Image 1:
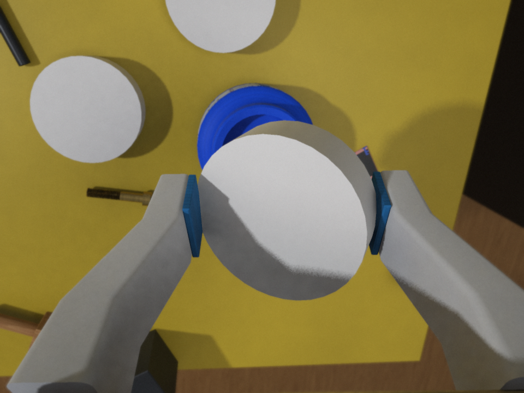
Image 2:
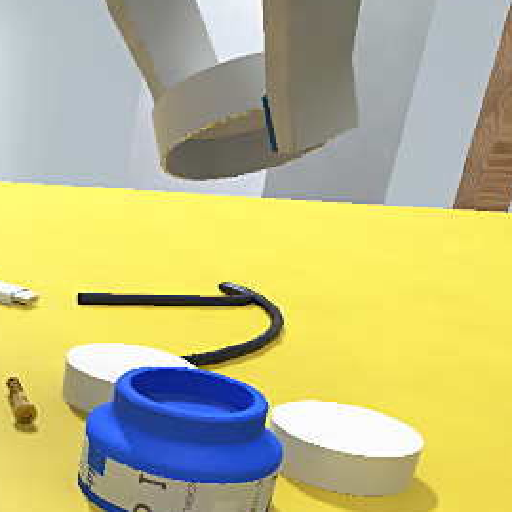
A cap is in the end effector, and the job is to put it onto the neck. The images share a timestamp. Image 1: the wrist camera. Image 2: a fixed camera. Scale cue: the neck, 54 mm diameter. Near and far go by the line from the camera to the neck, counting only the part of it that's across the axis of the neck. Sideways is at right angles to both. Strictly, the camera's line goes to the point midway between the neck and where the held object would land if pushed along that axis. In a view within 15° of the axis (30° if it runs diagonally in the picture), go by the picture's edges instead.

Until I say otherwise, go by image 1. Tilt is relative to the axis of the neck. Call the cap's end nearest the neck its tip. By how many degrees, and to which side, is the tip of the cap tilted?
31° to the right
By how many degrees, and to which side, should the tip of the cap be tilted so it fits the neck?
31° to the left
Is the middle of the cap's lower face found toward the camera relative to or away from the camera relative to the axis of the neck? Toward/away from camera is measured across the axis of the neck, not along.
toward
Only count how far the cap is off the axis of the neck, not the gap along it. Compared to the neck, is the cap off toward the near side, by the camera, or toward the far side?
Toward the near side, 3.2 mm.
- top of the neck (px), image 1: (261, 155)
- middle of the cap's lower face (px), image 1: (292, 202)
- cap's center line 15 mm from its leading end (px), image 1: (276, 221)
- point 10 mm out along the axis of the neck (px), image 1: (264, 159)
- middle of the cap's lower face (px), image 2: (251, 145)
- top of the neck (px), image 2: (192, 390)
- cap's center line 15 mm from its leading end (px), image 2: (243, 99)
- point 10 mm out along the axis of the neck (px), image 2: (197, 363)
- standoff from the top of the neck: 83.3 mm
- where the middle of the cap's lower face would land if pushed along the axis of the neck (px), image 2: (202, 390)
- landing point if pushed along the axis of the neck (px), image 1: (261, 148)
